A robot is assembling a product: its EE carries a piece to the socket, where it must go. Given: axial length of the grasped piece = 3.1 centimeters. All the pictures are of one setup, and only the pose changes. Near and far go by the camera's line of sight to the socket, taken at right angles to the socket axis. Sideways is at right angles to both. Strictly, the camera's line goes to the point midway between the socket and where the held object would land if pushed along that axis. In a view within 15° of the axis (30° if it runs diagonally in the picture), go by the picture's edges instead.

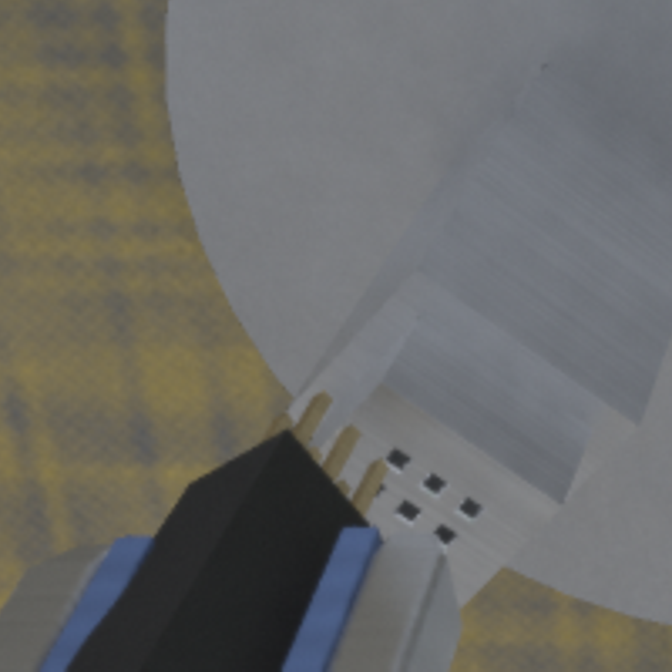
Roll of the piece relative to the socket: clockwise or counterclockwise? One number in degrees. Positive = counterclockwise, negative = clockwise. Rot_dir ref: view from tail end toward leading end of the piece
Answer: -17.8
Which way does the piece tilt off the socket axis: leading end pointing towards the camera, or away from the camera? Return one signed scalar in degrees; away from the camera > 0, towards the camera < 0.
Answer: 4.3
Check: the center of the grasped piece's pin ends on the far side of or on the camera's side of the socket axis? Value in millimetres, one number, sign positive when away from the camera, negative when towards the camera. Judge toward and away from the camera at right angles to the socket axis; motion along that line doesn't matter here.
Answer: -3
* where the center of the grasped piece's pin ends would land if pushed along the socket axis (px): x=348, y=416

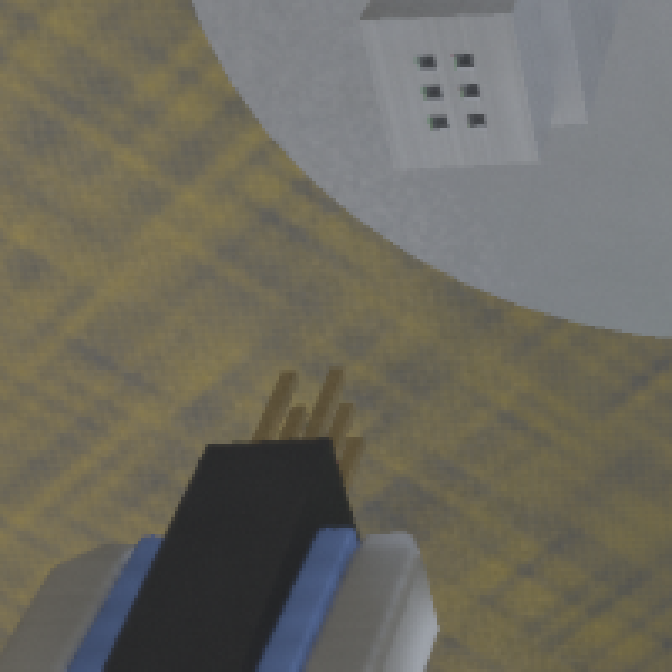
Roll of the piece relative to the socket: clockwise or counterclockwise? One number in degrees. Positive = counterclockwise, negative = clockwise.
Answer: 0.0
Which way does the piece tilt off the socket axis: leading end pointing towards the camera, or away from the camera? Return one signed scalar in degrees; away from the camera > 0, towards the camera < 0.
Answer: 0.0
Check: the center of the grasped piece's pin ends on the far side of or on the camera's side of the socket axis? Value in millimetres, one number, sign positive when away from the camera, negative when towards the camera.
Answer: 0
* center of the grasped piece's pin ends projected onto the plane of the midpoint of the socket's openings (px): x=450, y=93

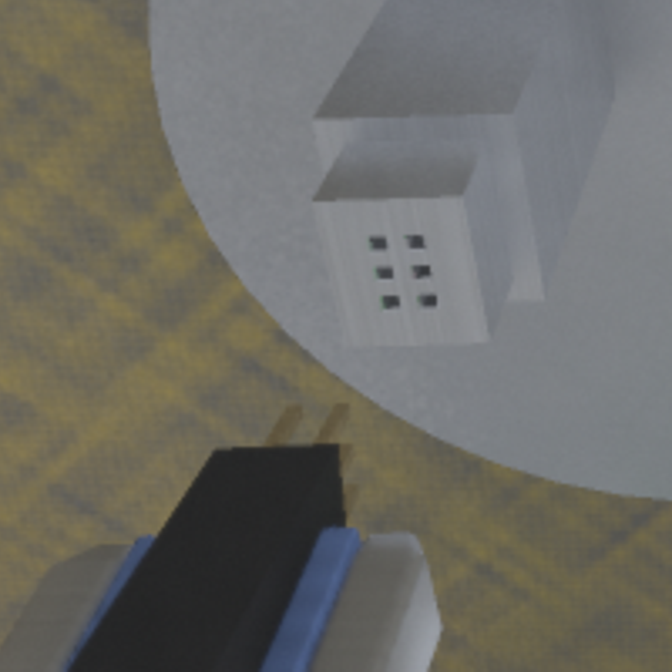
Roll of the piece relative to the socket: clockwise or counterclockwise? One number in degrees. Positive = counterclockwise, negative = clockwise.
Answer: -1.9
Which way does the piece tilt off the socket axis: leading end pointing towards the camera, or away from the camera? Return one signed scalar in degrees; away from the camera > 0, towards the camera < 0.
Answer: 11.2
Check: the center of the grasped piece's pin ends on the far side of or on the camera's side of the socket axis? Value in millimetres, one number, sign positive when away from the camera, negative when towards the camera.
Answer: -8
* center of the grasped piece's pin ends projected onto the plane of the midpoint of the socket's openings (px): x=446, y=188

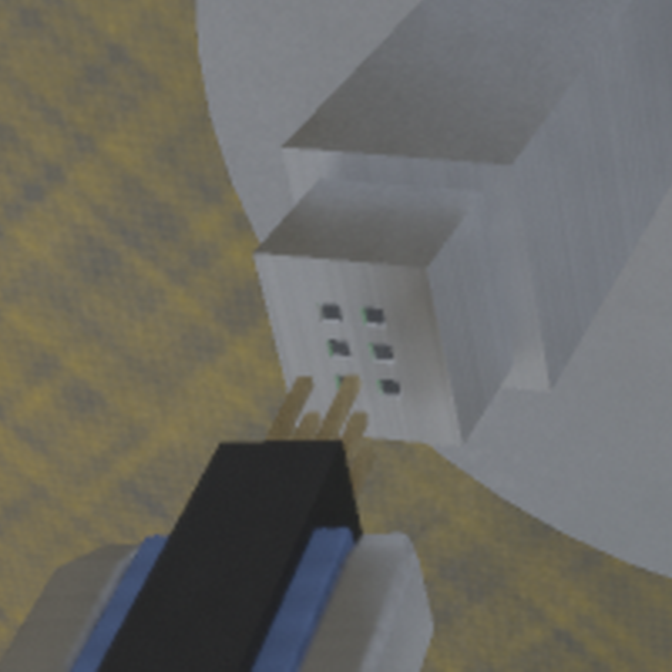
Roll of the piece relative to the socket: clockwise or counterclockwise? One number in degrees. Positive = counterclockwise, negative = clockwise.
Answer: -1.2
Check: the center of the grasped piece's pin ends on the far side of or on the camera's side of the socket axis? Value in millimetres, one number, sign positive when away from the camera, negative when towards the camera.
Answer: 2
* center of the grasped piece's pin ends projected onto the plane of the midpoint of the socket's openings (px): x=364, y=379
